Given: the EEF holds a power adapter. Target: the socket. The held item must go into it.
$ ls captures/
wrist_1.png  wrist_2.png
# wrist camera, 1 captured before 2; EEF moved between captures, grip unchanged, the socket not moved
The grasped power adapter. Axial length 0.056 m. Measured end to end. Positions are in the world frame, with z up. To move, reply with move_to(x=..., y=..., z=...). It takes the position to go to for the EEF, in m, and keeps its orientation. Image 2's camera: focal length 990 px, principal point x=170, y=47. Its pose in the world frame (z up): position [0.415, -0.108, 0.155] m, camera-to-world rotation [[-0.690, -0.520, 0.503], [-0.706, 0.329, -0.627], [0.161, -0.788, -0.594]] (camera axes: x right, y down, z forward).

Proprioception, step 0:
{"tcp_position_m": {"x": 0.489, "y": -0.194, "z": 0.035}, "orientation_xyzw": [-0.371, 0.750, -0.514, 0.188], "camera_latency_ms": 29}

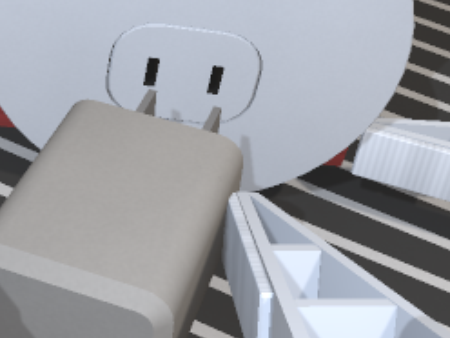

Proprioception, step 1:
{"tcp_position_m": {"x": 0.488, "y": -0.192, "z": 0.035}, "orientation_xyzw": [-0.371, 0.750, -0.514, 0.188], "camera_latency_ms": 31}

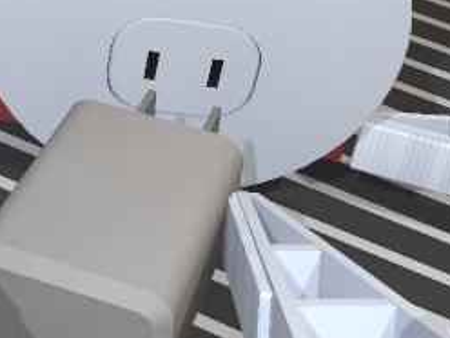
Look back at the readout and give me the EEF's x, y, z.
{"x": 0.488, "y": -0.192, "z": 0.035}
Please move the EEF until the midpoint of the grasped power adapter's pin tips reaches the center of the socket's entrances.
move_to(x=0.497, y=-0.201, z=0.035)
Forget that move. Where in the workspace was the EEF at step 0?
{"x": 0.489, "y": -0.194, "z": 0.035}
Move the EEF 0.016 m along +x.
move_to(x=0.504, y=-0.192, z=0.035)
